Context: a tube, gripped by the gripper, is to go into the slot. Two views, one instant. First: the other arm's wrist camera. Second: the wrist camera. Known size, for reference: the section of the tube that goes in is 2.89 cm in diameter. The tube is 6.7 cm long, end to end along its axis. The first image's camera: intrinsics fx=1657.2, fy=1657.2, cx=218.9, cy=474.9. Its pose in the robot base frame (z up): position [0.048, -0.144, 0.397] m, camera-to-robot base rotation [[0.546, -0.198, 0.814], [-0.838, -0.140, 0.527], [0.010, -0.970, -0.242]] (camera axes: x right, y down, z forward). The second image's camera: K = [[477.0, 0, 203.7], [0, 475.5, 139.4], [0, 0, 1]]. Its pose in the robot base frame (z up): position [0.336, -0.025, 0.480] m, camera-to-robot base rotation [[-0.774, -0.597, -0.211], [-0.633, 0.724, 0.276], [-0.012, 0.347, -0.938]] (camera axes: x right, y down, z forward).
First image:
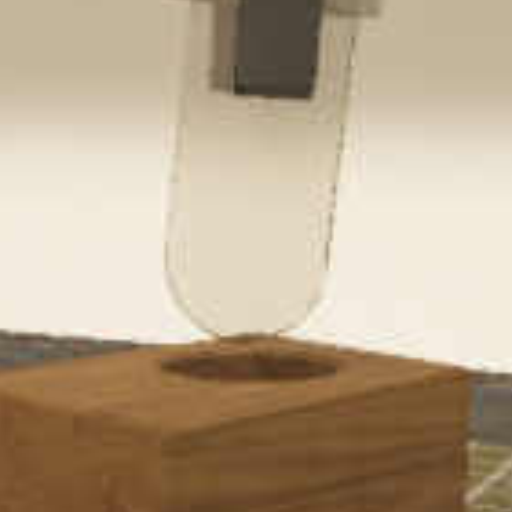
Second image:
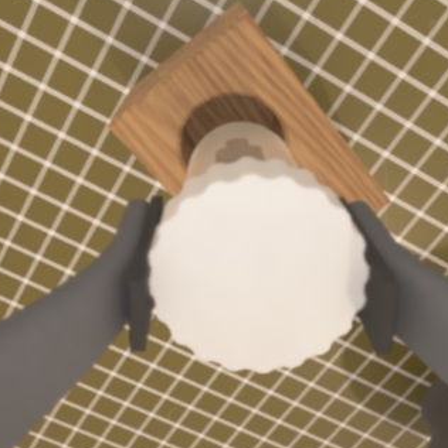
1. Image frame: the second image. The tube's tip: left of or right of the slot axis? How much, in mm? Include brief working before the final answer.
Tip at (238, 159), slot at (232, 146)
Gap along the axis ≈ 4.6 mm
Pushed straight in, it lands at (238, 154)
Its miss has a component of 4.4 px right
Scale that way ≈ 3.26 px/mm
Offset = 4.4 / 3.26 = 1.3 mm
Final answer: right, 1.3 mm
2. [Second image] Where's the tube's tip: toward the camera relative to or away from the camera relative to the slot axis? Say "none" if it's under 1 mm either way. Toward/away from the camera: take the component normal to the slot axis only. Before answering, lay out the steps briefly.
The second image: tip at (238, 159), slot at (232, 146)
The first image: tip at (237, 340), slot at (249, 364)
Let g be the gap along the axis, d the offset away from the second image's camera, and s the offset to the right in the second image
s ≈ 1.4 mm
In the second image it looks 4.2 mm out along the axis: 0.36 g + 0.93 d - 0.01 s = 4.2
In the first image it looks 4.2 mm out along the axis: 0.98 g - 0.05 d - 0.17 s = 4.2
Solving: g = 4.7 mm, d = 2.7 mm
Final answer: away
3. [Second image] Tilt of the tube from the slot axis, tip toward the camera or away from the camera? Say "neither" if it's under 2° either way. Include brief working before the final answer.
Tip at (238, 159)
50 mm back along its center line: (250, 232)
If it were straight, that would be at (252, 255)
The difference has a component of 22.0 px toward the camera
At about 4.3 px/mm, that's 22.0 / 4.3 = 5.1 mm
Its back end leans asin(5.1 / 50) = 6° that way, so its tip points away from the camera
Final answer: away
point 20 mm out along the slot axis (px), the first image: (251, 252)
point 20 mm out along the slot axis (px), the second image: (235, 173)
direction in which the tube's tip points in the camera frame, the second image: [0.03, -0.25, 0.97]
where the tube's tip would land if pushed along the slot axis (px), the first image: (236, 366)
